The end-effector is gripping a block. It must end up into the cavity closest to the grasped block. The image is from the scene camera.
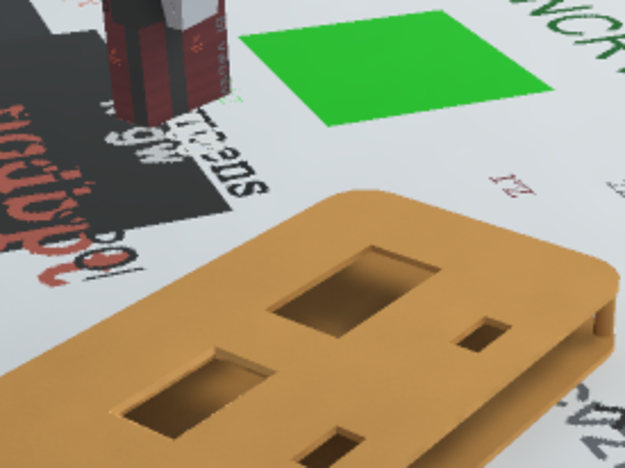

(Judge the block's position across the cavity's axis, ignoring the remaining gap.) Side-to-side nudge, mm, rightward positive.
-1.4 mm
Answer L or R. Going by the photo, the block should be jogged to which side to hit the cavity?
L
